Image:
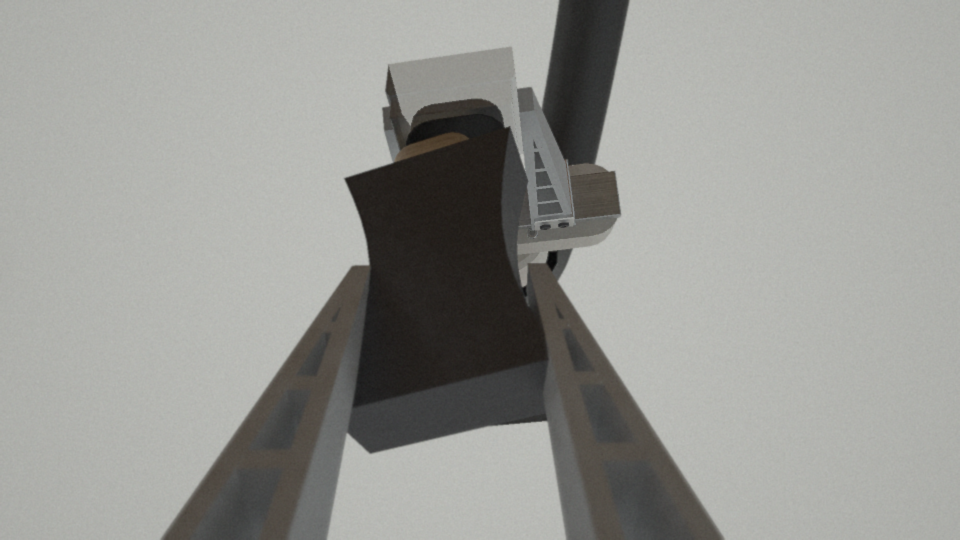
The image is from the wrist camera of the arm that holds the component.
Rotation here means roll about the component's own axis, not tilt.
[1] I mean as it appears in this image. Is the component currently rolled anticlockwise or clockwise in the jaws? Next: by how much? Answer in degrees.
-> 18 degrees anticlockwise

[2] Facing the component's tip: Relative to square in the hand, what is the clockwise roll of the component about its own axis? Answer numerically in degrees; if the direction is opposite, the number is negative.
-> +18

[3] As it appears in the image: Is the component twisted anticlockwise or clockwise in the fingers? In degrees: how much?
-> 18 degrees anticlockwise
